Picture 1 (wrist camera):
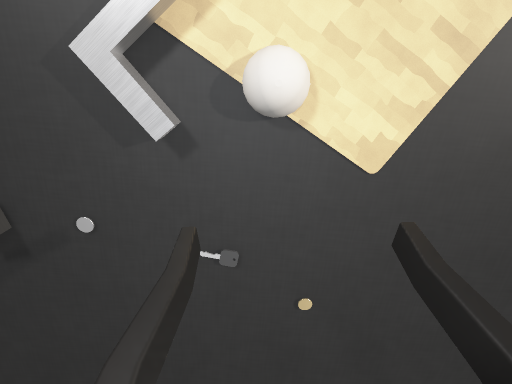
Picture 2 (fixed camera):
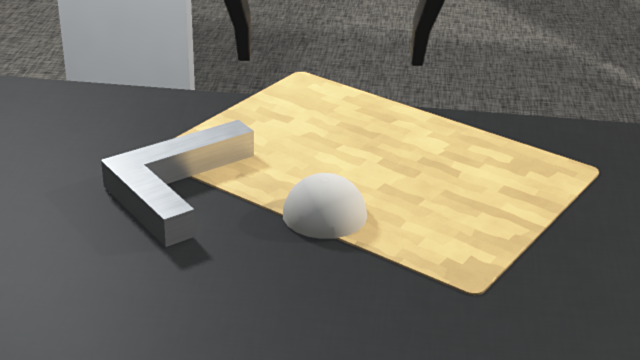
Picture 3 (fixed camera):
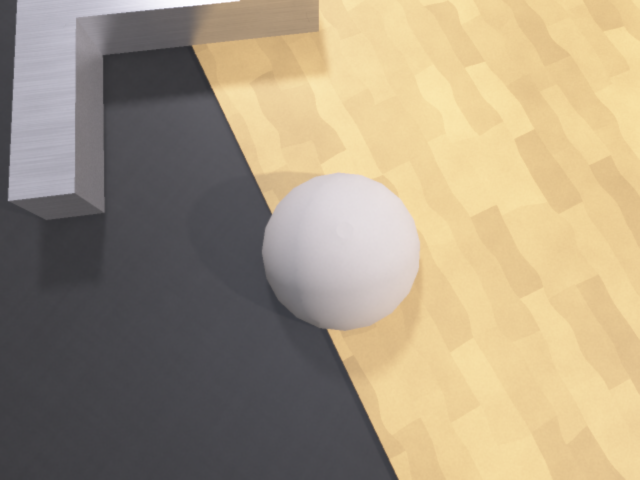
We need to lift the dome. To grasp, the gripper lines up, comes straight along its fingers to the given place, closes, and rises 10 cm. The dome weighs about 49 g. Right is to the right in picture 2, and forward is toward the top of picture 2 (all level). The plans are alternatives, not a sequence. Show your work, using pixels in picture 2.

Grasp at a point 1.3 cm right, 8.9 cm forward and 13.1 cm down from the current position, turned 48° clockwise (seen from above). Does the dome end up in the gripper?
Open fingertips: (298, 136) and (386, 187)
Their height above the table: 4.3 cm
Way in: clear.
Between the pads: nothing. They close 0.9 cm short of it.
Answer: No.

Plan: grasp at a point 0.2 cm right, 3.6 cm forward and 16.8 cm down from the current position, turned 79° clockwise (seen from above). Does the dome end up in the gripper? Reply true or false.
Open fingertips: (314, 201) and (339, 277)
Their height above the table: 0.6 cm
Way in: a finger hits the dome at (309, 176).
Answer: false

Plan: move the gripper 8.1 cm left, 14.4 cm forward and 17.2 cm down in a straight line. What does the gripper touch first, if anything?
Path of the gripper's tip: (330, 54) to (229, 168)
Height above the table: 17.4 cm to 0.2 cm
After 20.5 cm, a finger hits the L-shaped steel piece at (168, 157).
Answer: The L-shaped steel piece
